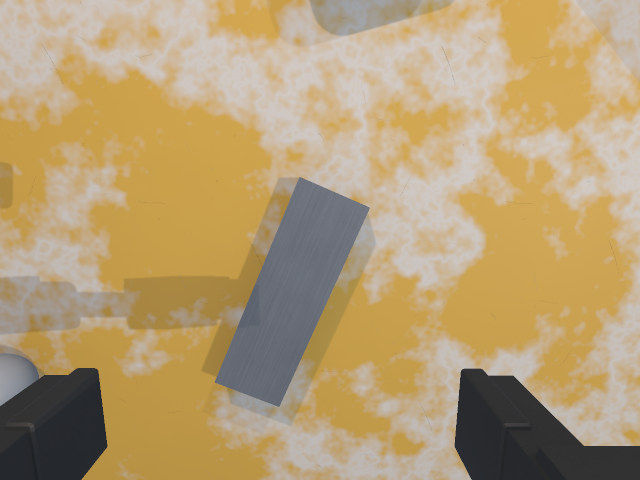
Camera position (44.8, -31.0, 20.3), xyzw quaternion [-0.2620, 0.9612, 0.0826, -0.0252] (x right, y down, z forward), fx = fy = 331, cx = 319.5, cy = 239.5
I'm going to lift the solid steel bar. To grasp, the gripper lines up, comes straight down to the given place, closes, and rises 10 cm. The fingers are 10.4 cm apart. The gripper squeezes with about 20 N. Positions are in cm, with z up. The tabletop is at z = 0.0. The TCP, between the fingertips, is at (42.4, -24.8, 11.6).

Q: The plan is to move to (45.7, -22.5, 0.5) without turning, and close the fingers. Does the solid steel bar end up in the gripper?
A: No

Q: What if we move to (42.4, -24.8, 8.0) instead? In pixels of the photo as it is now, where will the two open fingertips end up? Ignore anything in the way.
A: (160, 348) and (420, 349)

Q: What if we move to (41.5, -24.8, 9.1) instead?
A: (168, 374) and (449, 375)

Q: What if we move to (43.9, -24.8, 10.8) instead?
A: (74, 370) and (407, 371)

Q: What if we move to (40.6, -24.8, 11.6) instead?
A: (159, 435) and (505, 435)

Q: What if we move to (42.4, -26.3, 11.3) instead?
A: (131, 362) and (481, 362)

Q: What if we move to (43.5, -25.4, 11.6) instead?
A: (76, 373) and (437, 374)

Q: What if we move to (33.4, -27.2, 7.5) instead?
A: (381, 394) and (622, 395)
